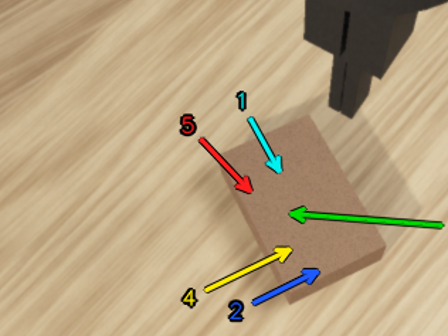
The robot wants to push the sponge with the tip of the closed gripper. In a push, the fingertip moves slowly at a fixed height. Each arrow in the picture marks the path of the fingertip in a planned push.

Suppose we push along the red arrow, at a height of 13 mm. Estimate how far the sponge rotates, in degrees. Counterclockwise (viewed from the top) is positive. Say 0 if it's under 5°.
11
